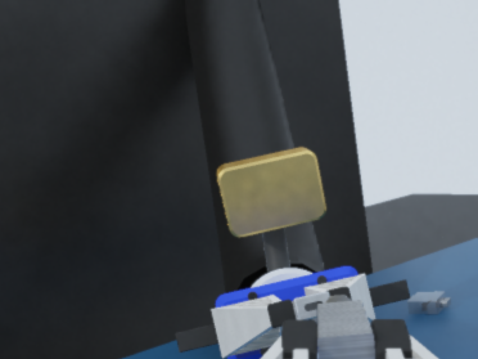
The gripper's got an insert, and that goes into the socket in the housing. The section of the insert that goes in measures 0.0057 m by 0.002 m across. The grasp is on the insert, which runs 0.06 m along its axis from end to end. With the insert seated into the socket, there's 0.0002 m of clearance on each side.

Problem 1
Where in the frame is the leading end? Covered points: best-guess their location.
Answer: (337, 298)

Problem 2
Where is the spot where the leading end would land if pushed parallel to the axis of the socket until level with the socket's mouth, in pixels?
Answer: (335, 299)

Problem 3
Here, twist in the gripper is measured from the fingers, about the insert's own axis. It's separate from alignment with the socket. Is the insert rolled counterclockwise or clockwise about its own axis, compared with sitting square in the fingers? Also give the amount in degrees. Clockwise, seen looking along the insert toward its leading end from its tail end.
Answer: Counterclockwise, 5°

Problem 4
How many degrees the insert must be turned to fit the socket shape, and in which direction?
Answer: 7° counterclockwise

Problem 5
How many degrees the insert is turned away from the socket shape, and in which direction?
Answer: 7° clockwise

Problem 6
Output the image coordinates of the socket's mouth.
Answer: (313, 306)

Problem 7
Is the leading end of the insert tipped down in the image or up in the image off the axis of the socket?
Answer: Up

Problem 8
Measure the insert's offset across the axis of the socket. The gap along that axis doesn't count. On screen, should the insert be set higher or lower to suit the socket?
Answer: lower

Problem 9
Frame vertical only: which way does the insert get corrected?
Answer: Toward the bottom

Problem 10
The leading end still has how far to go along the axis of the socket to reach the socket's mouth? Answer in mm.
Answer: Can't tell exactly from nearly end-on: roughly 0 to 19 mm. A look from the side would settle it.
